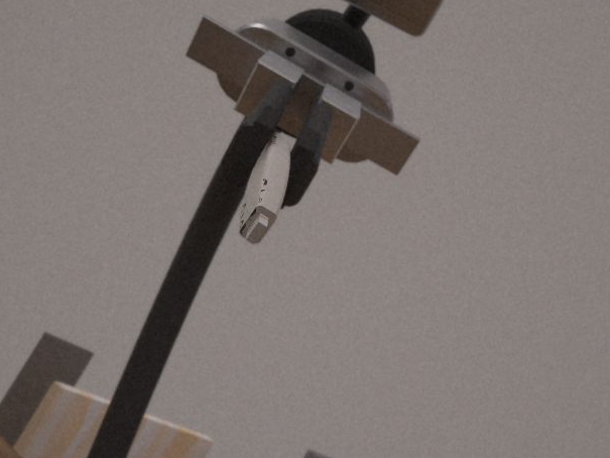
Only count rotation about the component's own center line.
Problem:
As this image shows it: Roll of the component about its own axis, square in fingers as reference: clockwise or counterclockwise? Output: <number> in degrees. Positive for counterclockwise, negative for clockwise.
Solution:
-5
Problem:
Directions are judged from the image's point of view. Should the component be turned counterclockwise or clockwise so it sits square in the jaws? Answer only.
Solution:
Counterclockwise
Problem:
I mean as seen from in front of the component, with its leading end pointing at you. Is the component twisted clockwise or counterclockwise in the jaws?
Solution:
Clockwise
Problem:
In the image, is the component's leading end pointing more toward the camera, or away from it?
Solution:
Toward
